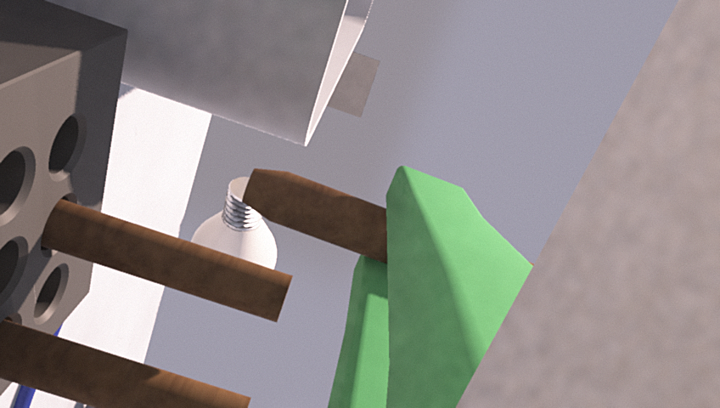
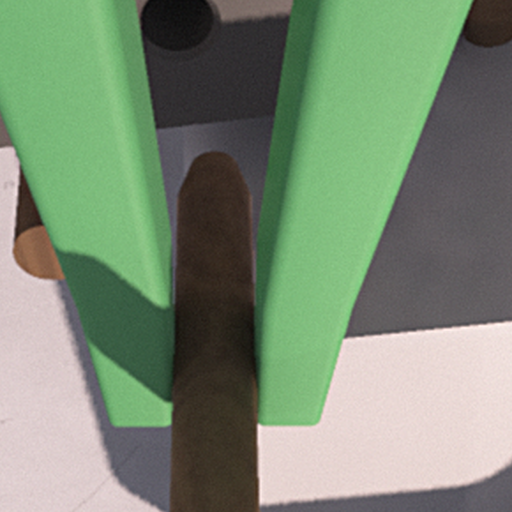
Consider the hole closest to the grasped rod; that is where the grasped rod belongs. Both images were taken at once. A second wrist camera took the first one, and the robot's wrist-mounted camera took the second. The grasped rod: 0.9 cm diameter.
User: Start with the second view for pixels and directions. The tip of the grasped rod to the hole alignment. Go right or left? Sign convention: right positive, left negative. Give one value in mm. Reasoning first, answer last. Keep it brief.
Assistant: Leading end at [214, 169], hole at [176, 24]
Gap along the axis ≈ 30.5 mm
Pushed straight in, it lands at [205, 23]
Its miss has a component of 28.2 px right
Scale that way ≈ 7.23 px/mm
Offset = 28.2 / 7.23 = 3.9 mm
So: -3.9
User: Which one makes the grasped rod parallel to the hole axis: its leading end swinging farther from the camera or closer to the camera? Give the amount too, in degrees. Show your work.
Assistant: Leading end at [214, 169]
30 mm back along its center line: [214, 358]
If it were straight, that would be at [225, 353]
The difference has a component of 4.2 px farther from the camera
At about 6.04 px/mm, that's 4.2 / 6.04 = 0.7 mm
Its back end leans asin(0.7 / 30) = 1° that way, so its leading end points closer to the camera
So: farther, 1 deg
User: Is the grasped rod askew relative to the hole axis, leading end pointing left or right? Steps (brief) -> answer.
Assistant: Leading end at [214, 169]
30 mm back along its center line: [214, 358]
If it were straight, that would be at [225, 353]
The difference has a component of 11.2 px left
At about 9.22 px/mm, that's 11.2 / 9.22 = 1.2 mm
Its back end leans asin(1.2 / 30) = 2° that way, so its leading end points right
So: right
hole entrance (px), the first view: [68, 146]
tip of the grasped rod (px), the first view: [248, 184]
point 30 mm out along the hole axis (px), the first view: [239, 204]
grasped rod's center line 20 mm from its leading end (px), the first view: [358, 225]
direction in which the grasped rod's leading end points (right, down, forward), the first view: [-0.93, -0.35, -0.10]
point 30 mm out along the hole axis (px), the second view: [182, 167]
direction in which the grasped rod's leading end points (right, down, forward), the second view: [0.00, -0.79, 0.61]
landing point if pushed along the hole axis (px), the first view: [72, 125]
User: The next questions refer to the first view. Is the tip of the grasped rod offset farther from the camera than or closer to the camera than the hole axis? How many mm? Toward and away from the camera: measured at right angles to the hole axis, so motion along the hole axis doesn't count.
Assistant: closer, 1.5 mm
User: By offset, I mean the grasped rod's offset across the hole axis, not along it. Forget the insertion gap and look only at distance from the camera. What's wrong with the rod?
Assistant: Too close to the camera.
